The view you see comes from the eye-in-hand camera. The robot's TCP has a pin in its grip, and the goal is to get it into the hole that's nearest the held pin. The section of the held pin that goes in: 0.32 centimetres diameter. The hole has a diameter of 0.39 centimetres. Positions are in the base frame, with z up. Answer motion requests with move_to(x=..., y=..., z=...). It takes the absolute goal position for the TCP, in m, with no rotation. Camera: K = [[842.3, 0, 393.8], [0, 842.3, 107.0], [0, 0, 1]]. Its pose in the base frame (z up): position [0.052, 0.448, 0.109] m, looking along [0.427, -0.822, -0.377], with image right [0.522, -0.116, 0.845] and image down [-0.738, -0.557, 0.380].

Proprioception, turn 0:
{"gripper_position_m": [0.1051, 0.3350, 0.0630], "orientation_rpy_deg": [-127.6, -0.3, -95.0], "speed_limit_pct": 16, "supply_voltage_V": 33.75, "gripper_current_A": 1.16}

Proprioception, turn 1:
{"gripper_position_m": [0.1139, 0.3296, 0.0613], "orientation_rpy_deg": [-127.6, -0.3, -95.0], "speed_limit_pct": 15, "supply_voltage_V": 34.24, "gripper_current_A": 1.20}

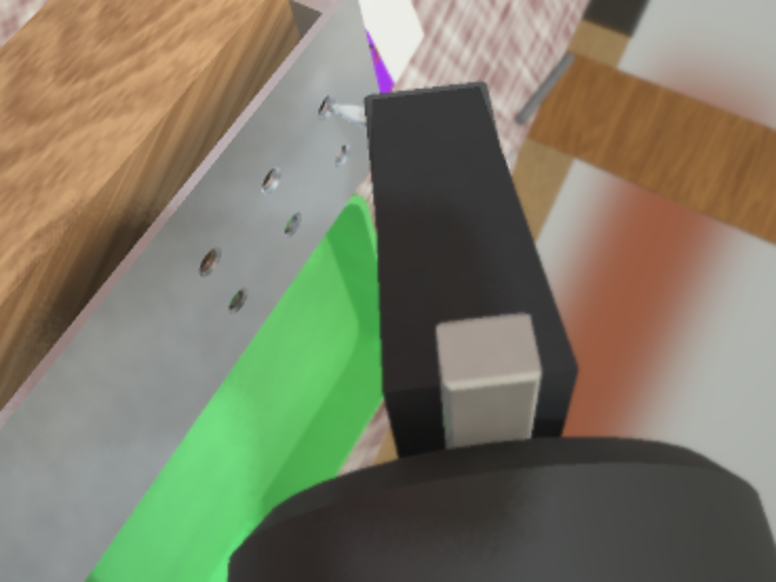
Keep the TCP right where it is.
move_to(x=0.1139, y=0.3296, z=0.0613)

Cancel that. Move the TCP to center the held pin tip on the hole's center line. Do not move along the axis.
move_to(x=0.1137, y=0.3288, z=0.0613)
